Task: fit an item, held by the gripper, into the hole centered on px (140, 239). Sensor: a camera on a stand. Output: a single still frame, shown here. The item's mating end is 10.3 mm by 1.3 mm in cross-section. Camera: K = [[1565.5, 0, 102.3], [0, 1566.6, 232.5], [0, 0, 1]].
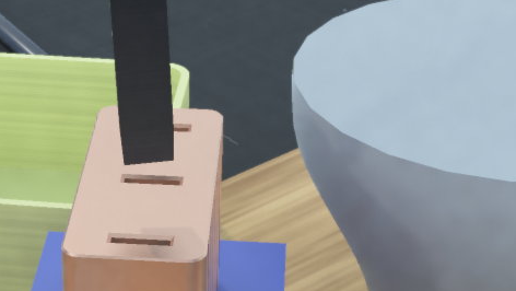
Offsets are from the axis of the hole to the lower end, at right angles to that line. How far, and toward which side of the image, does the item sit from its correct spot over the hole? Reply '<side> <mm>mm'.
right 1.6mm

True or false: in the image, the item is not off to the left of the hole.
True

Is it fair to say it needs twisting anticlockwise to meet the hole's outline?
No

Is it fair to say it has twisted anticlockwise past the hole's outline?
Yes

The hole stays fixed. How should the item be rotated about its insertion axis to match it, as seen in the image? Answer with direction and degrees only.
clockwise 11 degrees

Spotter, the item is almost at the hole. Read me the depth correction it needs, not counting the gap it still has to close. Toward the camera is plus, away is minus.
+12.7 mm

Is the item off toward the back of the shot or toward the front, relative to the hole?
Toward the back

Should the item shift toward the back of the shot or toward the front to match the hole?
Toward the front

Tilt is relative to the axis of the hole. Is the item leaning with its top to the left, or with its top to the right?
Top to the left

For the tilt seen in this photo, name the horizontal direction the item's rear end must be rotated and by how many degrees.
Right, 3°

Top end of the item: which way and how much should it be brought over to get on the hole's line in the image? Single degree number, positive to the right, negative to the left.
3°
